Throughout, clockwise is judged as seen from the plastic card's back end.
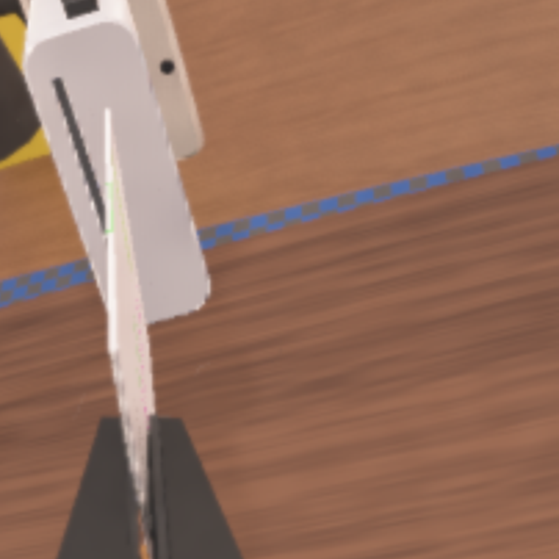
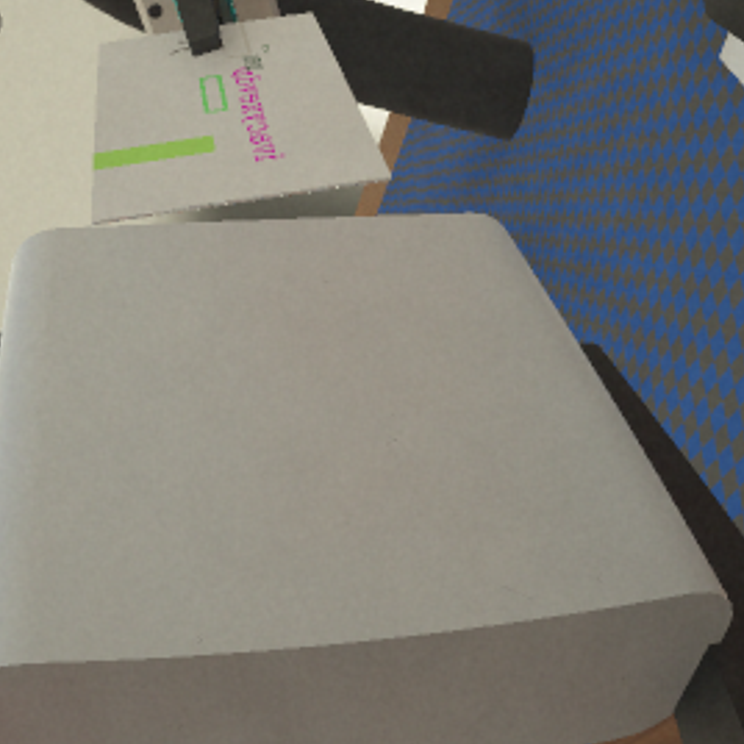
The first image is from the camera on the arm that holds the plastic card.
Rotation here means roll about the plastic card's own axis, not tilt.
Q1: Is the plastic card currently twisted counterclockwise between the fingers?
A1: yes
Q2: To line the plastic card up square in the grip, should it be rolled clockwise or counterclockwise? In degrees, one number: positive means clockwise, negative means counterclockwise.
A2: 10.5
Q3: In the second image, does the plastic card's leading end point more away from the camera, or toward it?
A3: toward
